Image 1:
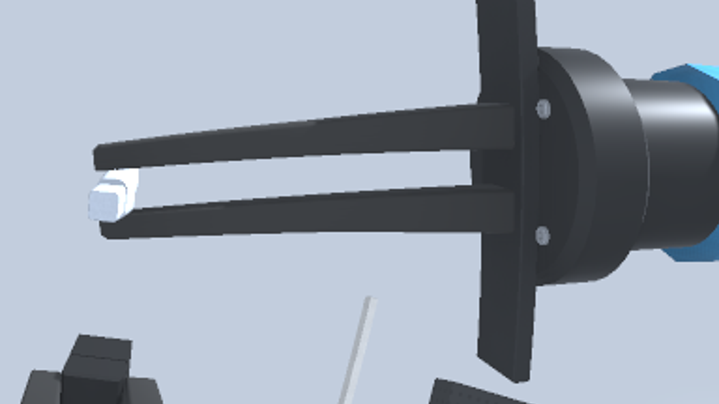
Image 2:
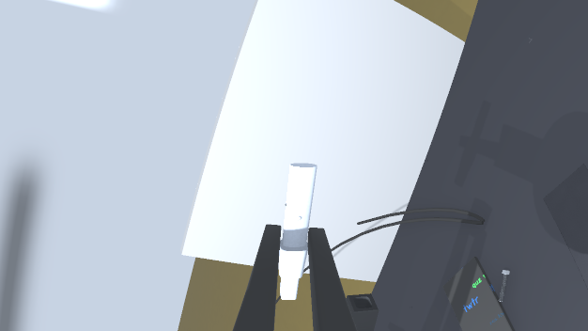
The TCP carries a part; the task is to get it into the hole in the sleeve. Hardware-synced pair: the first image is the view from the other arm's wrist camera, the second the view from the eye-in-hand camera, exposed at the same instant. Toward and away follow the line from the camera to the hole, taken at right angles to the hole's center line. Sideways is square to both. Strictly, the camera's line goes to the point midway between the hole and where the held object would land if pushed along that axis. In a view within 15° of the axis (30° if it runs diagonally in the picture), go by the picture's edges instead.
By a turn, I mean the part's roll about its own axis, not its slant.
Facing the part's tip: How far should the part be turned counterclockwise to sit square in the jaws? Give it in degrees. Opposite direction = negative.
10

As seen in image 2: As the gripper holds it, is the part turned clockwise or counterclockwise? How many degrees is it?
Counterclockwise, 10°

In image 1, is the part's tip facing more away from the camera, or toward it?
Toward

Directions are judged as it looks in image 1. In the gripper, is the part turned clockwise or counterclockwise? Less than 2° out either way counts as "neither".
Clockwise

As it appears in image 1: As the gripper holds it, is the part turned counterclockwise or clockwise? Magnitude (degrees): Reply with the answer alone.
Clockwise, 10°
